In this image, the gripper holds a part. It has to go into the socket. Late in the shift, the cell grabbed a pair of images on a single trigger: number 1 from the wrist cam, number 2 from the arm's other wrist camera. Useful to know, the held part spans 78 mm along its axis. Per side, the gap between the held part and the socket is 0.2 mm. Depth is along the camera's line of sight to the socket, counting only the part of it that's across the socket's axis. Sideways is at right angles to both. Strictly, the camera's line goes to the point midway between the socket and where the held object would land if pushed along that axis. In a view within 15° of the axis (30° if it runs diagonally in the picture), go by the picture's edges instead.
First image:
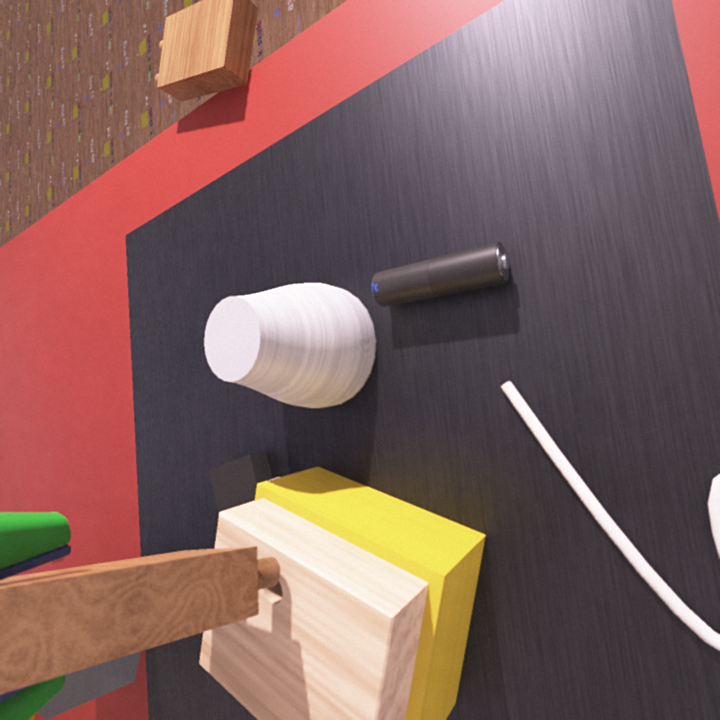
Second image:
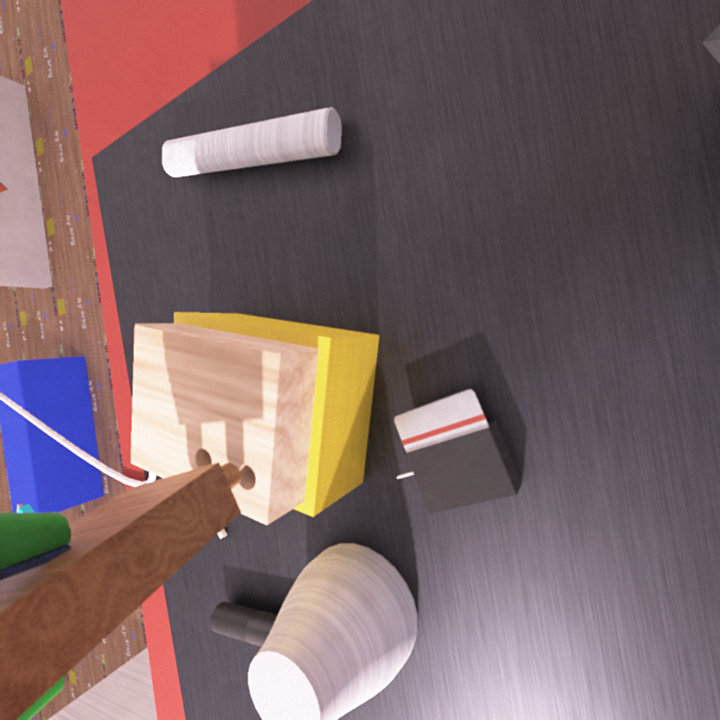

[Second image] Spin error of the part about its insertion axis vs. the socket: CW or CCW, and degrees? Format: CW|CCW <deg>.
CCW 27

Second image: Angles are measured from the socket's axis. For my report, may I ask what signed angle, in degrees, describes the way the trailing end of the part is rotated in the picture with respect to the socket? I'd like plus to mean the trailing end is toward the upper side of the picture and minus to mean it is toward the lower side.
-11°

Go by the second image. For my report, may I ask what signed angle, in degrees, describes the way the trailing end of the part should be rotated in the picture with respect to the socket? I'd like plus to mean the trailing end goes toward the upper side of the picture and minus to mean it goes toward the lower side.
+11°

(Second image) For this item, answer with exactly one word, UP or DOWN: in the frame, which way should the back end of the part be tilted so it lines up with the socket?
UP

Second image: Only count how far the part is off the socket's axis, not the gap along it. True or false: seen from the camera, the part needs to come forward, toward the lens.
True

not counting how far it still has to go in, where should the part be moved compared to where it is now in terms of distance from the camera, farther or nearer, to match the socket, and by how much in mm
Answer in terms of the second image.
nearer, 5.1 mm

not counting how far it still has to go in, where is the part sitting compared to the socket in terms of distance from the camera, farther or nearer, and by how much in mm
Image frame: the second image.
farther, 5.1 mm

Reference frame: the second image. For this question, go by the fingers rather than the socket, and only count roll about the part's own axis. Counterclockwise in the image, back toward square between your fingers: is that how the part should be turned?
No

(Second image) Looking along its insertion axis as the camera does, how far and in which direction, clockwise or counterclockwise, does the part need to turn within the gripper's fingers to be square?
It needs to turn 25° clockwise in the fingers.

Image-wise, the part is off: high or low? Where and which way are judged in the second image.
Low

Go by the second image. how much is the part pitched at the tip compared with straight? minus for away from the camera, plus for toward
-4°

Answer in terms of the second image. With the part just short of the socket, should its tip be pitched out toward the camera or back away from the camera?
Out toward the camera
